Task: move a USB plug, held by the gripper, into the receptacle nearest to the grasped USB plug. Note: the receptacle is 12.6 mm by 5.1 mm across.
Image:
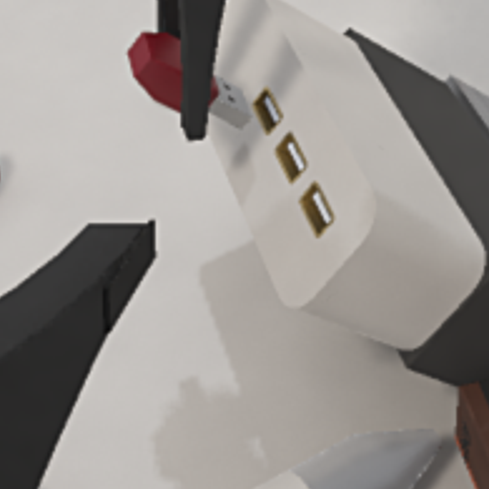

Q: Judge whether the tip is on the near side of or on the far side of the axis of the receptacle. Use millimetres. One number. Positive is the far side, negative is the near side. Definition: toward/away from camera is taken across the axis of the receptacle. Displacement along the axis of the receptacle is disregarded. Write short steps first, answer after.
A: Tip at [242, 109], receptacle at [267, 110]
Gap along the axis ≈ 7.3 mm
Pushed straight in, it lands at [264, 120]
Its miss has a component of 2.3 px to the near side
Scale that way ≈ 2.26 px/mm
Offset = 2.3 / 2.26 = 1.0 mm
Final answer: -1.0
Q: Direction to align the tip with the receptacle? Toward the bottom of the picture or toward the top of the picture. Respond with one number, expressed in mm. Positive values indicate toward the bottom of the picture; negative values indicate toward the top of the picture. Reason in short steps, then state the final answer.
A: Tip at [242, 109], receptacle at [267, 110]
Gap along the axis ≈ 7.3 mm
Pushed straight in, it lands at [264, 120]
Its miss has a component of 10.0 px toward the bottom of the picture
Scale that way ≈ 4.09 px/mm
Offset = 10.0 / 4.09 = 2.4 mm
Final answer: -2.4
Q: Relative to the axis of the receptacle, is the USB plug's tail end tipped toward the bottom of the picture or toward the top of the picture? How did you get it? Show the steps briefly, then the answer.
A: Tip at [242, 109]
30 mm back along its center line: [139, 55]
If it were straight, that would be at [140, 60]
The difference has a component of 4.3 px toward the top of the picture
At about 4.41 px/mm, that's 4.3 / 4.41 = 1.0 mm
Its tail end leans asin(1.0 / 30) = 2° that way, so its tip points toward the bottom of the picture
Final answer: Up
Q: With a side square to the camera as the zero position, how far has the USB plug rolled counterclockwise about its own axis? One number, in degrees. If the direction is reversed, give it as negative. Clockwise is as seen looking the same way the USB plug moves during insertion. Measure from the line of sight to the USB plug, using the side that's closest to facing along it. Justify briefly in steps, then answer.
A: Across its tip, its midline runs from [236, 116] to [247, 103]
Square to the camera, that would run from [237, 118] to [246, 101]
So it's rolled about 23° clockwise
Final answer: -23
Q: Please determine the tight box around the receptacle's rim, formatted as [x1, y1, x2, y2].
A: [253, 88, 281, 133]
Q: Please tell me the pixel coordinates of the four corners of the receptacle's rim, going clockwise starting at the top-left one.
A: [266, 88], [281, 118], [268, 133], [253, 104]
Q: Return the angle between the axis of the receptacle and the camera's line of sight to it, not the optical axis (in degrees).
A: 57
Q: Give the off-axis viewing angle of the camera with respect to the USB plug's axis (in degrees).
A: 61
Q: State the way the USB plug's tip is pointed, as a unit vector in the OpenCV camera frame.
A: [0.72, 0.40, 0.57]
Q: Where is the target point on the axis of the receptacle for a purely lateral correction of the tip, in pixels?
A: [244, 99]
